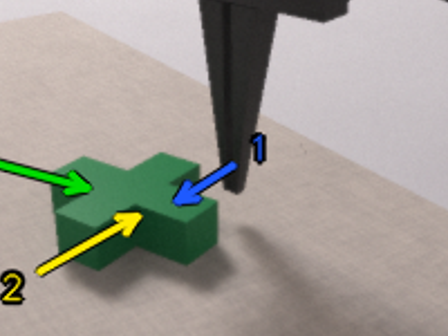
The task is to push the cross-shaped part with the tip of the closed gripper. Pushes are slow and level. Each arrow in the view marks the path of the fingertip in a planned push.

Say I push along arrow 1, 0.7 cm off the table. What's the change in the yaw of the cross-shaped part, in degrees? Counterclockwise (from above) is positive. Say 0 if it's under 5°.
-8
